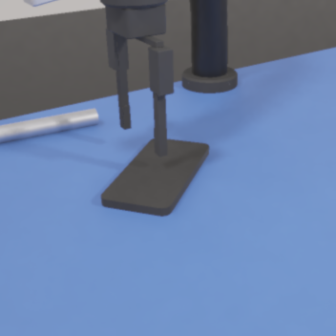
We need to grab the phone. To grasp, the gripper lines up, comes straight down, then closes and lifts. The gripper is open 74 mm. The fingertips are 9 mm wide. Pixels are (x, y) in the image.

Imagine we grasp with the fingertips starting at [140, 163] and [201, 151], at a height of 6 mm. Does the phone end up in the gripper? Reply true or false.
false
